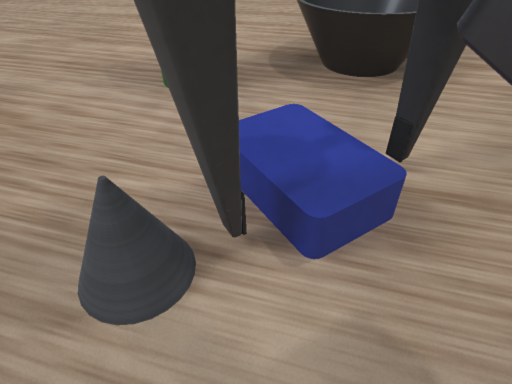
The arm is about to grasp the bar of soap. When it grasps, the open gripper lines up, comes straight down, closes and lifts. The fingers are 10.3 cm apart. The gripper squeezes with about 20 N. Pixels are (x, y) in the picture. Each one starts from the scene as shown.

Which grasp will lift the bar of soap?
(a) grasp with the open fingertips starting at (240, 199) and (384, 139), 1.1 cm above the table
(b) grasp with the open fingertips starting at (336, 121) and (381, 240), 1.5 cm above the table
(a)
